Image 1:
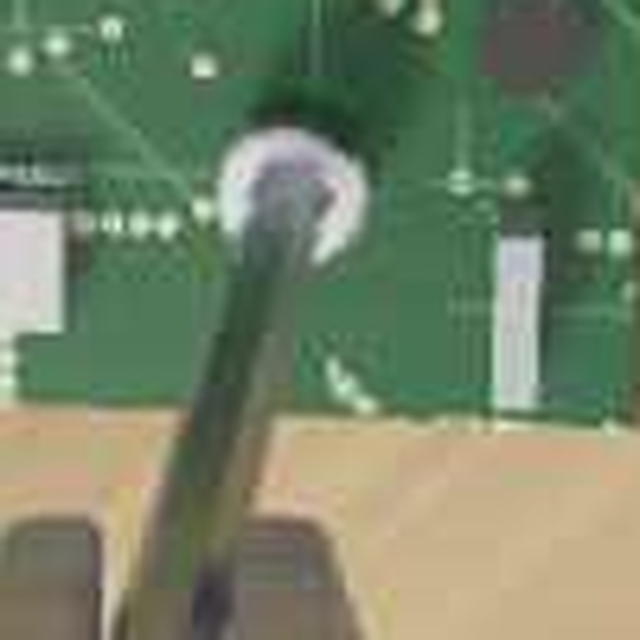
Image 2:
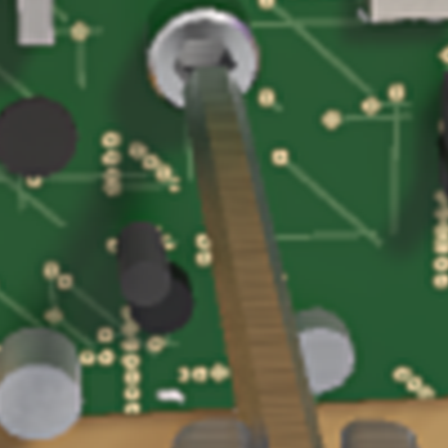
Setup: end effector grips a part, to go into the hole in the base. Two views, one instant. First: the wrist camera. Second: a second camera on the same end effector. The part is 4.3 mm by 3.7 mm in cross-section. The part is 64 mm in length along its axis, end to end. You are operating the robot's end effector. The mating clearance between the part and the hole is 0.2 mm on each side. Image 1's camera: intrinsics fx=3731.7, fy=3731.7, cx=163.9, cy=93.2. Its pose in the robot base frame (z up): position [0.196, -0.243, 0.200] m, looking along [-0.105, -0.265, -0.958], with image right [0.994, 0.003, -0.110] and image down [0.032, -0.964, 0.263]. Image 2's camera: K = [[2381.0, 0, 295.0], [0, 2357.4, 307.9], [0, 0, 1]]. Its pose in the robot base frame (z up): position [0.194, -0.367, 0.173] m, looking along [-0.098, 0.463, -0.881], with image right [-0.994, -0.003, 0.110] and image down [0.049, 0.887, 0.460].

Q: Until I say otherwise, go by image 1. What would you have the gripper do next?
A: It's lined up and straight, so guide it straight in.
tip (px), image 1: (281,223)
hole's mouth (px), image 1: (289,197)
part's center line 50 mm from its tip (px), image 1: (180,587)
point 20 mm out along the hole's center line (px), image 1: (257,317)
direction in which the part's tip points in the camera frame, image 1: [0.11, -0.25, 0.96]
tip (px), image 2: (210,88)
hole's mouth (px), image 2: (204,65)
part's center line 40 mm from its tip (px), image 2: (265,355)
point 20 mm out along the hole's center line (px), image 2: (227,175)
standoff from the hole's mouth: 5 mm
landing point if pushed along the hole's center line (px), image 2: (205,65)
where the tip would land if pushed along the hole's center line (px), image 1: (288,197)

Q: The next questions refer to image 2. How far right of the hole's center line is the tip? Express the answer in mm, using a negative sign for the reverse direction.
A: 0

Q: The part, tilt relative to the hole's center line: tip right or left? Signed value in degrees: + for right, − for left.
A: 0
